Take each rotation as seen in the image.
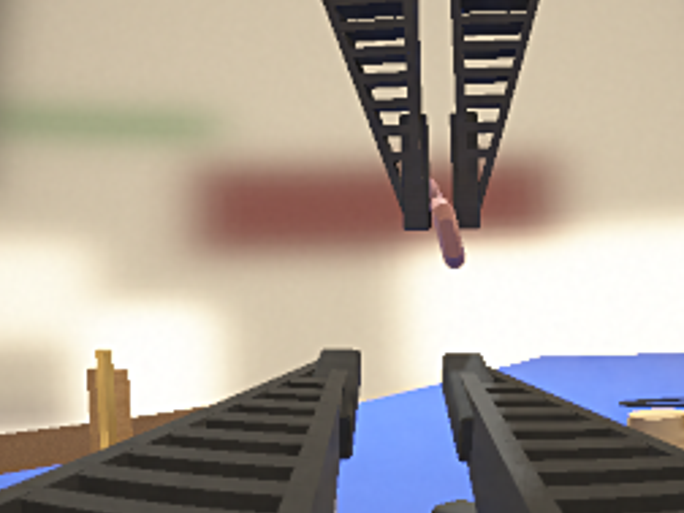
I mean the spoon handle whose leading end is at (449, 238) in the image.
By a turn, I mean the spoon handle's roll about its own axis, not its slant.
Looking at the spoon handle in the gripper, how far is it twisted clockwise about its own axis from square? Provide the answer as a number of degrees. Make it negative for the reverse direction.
-12
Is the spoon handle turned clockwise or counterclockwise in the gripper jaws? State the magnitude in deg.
12 degrees counterclockwise
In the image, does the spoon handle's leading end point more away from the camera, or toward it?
Toward
